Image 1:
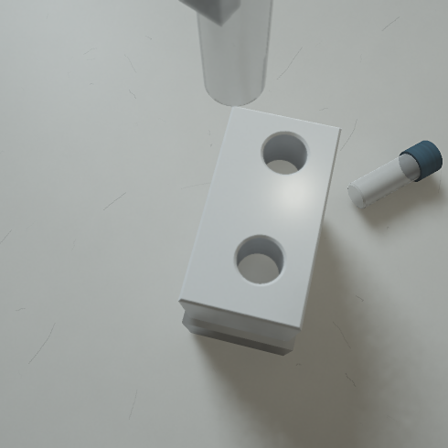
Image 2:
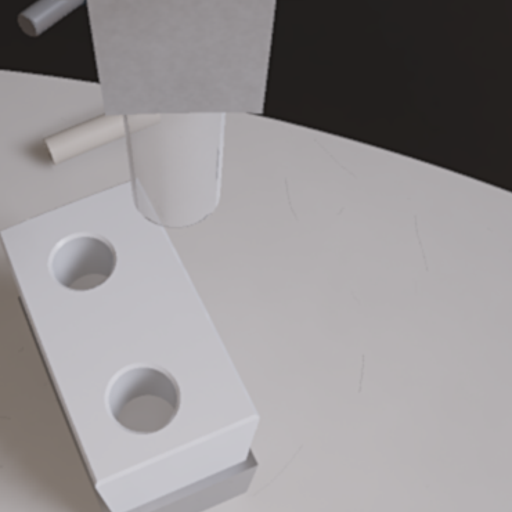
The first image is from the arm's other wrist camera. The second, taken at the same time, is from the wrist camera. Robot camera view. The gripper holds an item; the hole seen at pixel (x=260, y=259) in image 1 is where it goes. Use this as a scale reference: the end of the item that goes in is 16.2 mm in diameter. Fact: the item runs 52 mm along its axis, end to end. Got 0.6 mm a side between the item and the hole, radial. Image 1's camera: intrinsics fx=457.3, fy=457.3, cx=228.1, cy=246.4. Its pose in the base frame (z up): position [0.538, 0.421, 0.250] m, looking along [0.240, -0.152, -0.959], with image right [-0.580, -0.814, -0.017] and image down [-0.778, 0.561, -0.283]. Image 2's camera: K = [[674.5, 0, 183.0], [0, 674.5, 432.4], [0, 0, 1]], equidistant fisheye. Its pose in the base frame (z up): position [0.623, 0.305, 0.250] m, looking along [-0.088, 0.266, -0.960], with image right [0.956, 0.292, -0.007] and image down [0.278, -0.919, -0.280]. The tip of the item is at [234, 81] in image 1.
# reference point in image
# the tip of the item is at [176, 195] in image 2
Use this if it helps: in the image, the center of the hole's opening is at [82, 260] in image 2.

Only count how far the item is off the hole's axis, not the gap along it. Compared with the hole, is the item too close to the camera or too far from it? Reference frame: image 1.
Too far
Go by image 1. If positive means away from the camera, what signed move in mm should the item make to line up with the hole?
-32.2 mm
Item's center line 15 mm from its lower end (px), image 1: [234, 40]
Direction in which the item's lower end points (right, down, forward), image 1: [0.02, 0.28, 0.96]
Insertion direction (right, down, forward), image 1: [0.02, 0.28, 0.96]
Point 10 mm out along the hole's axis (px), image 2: [76, 241]
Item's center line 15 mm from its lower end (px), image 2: [174, 143]
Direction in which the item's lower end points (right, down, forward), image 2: [0.01, 0.28, 0.96]
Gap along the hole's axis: 0.0579 m
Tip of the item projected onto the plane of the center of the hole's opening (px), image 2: [179, 326]
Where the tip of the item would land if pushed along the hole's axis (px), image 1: [235, 176]
